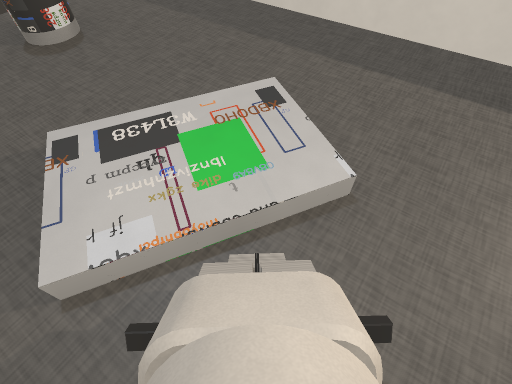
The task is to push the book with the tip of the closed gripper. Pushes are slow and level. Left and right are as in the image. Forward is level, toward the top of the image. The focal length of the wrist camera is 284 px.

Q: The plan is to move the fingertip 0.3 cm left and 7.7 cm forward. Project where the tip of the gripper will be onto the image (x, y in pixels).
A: (252, 170)

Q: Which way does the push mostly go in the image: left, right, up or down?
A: up

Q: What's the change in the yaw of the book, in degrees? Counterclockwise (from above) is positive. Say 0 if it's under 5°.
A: 18
